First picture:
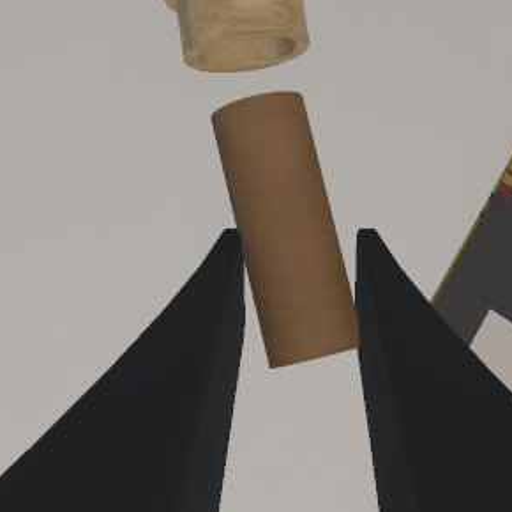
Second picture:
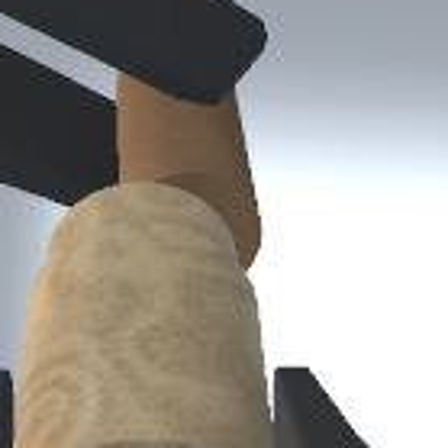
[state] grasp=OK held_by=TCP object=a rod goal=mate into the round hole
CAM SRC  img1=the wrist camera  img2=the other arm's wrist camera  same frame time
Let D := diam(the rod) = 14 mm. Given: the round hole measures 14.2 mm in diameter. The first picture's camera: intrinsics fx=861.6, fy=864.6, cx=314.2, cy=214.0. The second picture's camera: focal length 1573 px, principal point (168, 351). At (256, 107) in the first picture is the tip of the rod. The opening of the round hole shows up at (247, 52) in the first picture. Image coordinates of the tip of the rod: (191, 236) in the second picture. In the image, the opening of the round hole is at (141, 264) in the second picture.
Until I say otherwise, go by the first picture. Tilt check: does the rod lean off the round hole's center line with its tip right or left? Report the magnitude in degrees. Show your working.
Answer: Tip at (256, 107)
30 mm back along its center line: (305, 306)
If it were straight, that would be at (288, 309)
The difference has a component of 17.3 px right
At about 6.95 px/mm, that's 17.3 / 6.95 = 2.5 mm
Its rear end leans asin(2.5 / 30) = 5° that way, so its tip points left
=> left, 5 deg
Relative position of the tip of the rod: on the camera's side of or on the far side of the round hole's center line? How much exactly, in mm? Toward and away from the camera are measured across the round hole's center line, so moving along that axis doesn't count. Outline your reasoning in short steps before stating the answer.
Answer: The first picture: tip at (256, 107), round hole at (247, 52)
The second picture: tip at (191, 236), round hole at (141, 264)
Let g be the gap along the axis, d the offset away from the first picture's camera, and s the offset to the right in the first picture
s ≈ 0.2 mm
In the first picture it looks 8.1 mm out along the axis: 0.95 g + 0.31 d = 8.1
In the second picture it looks 5.0 mm across the axis (right is positive): 0.98 d - 0.22 s = 5.0
Solving: g = 6.8 mm, d = 5.1 mm
=> far side, 5.1 mm
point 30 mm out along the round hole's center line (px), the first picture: (279, 260)
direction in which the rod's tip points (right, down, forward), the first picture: [-0.24, -0.96, 0.12]
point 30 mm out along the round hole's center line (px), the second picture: (140, 112)
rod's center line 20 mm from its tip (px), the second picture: (182, 149)
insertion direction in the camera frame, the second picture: [0.02, 0.60, -0.80]
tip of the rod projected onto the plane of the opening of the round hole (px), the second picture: (194, 275)
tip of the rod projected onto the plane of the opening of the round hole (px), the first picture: (250, 63)
